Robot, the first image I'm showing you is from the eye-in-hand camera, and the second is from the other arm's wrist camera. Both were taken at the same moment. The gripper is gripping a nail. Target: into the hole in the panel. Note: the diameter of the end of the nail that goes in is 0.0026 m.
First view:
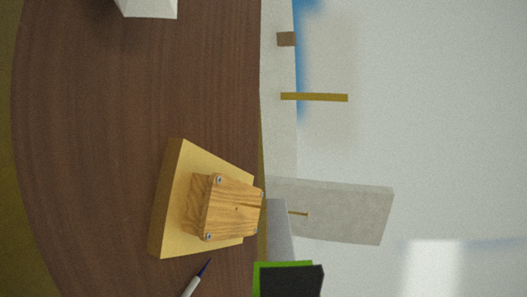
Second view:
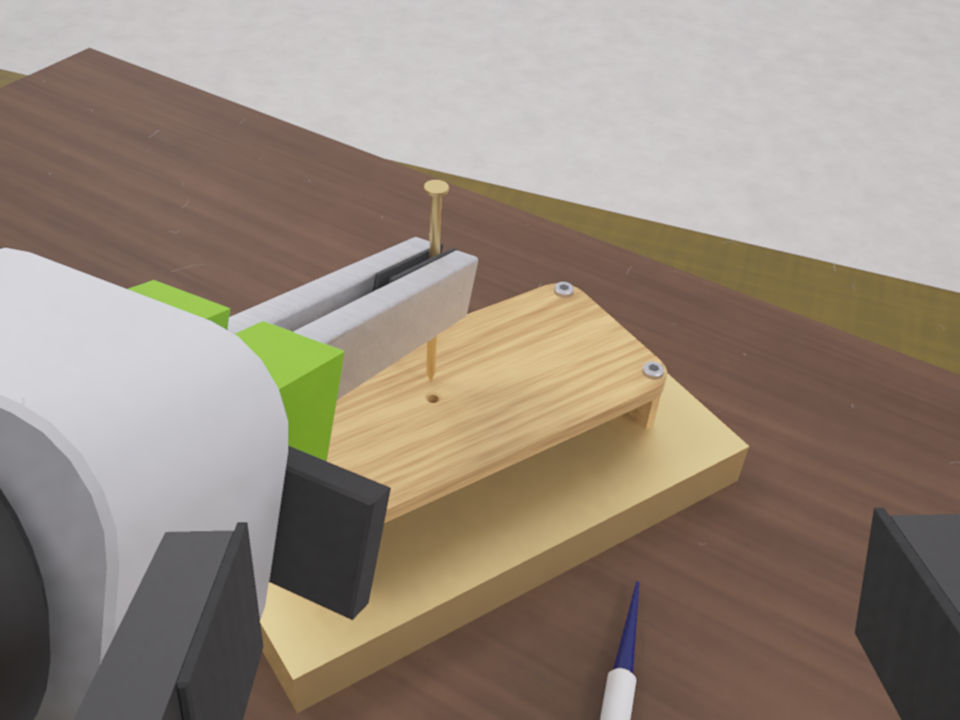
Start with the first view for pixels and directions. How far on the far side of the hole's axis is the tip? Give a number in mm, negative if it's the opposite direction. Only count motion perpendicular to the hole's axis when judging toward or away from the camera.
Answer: 2.5

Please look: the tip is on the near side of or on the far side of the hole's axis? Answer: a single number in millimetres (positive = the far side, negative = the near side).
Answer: 2.5

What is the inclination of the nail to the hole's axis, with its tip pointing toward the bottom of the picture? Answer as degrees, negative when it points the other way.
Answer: -0.2

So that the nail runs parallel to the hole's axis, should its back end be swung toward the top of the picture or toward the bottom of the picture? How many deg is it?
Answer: up, 0.2°

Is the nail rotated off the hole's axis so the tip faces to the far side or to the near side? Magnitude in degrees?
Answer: far side, 0.3°

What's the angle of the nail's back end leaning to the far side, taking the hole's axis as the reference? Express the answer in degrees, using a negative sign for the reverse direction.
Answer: -0.3

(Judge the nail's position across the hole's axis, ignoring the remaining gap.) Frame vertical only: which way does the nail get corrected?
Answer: Toward the bottom

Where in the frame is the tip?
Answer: (238, 203)

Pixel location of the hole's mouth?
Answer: (236, 209)

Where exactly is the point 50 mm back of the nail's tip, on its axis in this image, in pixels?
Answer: (291, 212)

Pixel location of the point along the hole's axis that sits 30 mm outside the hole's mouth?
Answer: (267, 215)

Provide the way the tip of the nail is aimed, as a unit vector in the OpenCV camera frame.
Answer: [-0.93, -0.08, 0.35]

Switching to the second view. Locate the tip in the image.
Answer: (430, 381)

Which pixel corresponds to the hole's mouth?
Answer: (433, 397)

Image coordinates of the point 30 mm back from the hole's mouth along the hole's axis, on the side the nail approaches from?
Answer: (436, 313)

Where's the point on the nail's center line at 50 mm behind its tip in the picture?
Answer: (435, 235)

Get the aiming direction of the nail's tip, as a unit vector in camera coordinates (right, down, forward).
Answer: [-0.05, 0.74, 0.67]

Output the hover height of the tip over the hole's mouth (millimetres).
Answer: 0.2 mm

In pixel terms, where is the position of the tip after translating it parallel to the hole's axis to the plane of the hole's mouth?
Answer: (430, 382)

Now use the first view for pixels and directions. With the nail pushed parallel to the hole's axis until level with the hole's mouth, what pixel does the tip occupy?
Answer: (238, 203)

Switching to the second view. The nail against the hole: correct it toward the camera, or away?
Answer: toward the camera

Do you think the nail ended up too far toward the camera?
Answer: No
